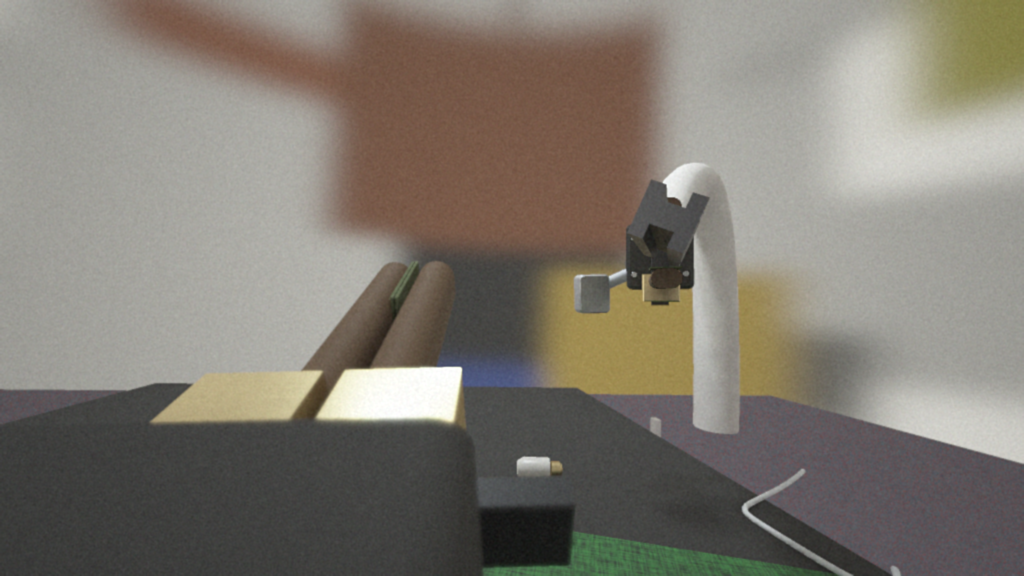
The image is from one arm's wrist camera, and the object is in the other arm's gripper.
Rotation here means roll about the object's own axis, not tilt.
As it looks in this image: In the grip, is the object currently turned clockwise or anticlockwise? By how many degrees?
Clockwise, 24°
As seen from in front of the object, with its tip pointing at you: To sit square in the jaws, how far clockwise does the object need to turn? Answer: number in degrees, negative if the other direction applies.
-24
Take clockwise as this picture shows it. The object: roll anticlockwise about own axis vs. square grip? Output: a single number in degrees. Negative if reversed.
-24
